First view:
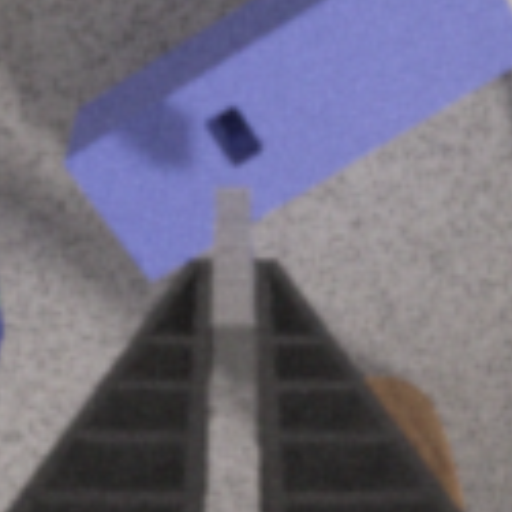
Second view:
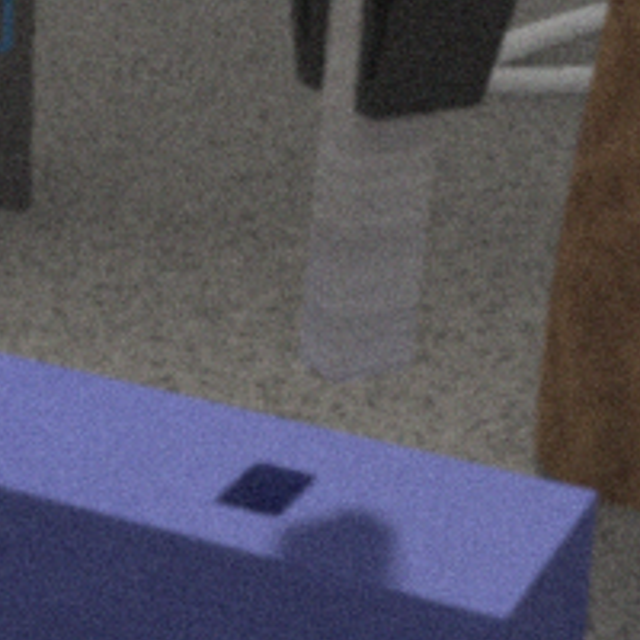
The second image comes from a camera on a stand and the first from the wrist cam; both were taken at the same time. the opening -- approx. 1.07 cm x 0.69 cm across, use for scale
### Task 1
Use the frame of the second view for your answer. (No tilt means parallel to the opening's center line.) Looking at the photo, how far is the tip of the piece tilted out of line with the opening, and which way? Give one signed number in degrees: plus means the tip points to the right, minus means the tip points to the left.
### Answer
-2°
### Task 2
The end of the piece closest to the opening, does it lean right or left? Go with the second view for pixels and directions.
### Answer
It leans left.
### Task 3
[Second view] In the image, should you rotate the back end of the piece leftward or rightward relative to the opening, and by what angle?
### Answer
Leftward, 2°
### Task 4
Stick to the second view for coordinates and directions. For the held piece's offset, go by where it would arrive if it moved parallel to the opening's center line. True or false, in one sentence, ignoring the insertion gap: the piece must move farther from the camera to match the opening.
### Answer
False, it must not move farther from the camera.
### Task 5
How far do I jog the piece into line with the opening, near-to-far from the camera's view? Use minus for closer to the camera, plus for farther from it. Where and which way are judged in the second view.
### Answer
-5 mm
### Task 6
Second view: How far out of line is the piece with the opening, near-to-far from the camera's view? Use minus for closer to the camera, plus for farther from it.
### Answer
+5 mm
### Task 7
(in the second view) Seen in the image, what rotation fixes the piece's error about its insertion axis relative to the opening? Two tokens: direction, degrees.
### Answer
anticlockwise 32
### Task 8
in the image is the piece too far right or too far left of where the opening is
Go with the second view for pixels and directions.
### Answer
too far right
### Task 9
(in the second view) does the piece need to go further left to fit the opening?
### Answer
yes
